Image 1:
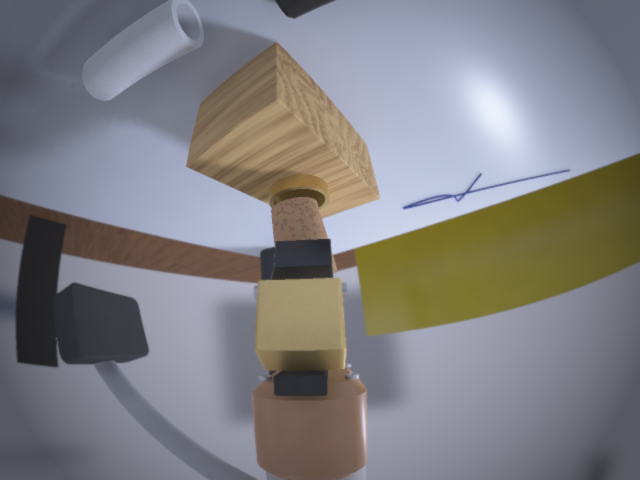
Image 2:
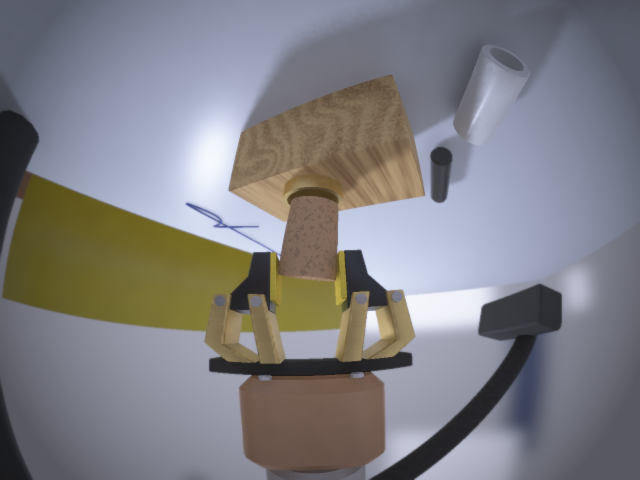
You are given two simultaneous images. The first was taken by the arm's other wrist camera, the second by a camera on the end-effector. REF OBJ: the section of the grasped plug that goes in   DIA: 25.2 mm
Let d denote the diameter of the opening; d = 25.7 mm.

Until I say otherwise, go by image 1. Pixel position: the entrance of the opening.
[299, 202]

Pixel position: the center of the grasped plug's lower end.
[294, 207]

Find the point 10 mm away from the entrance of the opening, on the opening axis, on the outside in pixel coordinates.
[301, 220]

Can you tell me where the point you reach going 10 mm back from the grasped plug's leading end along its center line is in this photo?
[298, 226]

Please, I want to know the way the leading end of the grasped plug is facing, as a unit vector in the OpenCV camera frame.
[-0.22, -0.95, 0.24]

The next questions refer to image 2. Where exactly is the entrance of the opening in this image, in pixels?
[313, 201]

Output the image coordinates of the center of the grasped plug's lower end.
[314, 204]

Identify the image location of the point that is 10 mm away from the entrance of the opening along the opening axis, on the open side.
[312, 220]

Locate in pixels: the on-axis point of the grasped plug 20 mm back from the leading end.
[310, 245]

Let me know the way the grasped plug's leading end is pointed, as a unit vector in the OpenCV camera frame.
[0.10, -0.97, 0.20]

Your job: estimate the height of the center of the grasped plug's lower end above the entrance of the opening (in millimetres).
3

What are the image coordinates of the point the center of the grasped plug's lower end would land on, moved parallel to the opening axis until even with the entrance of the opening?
[315, 199]

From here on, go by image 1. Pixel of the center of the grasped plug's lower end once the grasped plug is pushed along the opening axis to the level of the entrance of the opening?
[293, 201]

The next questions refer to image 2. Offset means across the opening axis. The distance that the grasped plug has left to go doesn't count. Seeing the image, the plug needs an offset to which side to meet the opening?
The left

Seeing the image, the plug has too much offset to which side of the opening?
The right

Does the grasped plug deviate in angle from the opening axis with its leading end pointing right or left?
Right

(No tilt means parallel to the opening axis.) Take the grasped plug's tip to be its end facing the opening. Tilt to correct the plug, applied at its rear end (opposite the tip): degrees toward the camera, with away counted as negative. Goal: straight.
6°

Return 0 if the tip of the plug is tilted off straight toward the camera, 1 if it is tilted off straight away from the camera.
0

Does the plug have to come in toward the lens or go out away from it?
out

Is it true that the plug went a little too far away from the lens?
No
